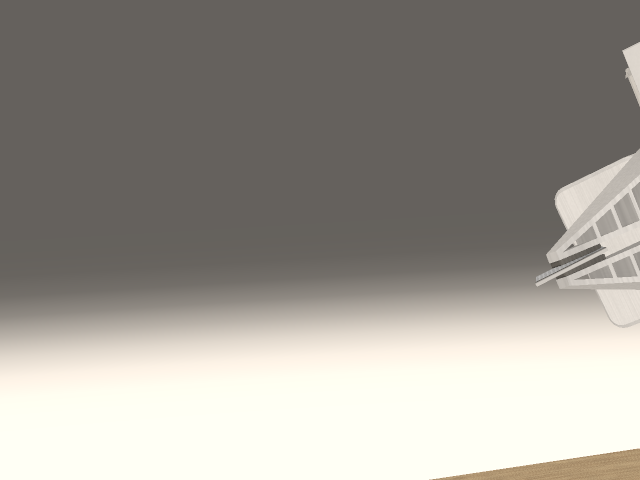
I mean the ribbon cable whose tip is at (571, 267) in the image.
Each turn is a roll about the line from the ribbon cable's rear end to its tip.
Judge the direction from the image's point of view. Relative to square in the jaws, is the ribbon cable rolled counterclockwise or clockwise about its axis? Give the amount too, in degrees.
counterclockwise, 6.1 degrees
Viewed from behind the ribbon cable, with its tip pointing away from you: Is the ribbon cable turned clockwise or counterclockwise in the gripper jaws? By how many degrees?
clockwise, 6.1 degrees
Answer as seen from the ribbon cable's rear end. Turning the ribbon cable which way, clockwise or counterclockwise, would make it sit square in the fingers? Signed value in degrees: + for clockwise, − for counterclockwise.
-6.1
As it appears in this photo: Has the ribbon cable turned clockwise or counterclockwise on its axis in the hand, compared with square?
counterclockwise
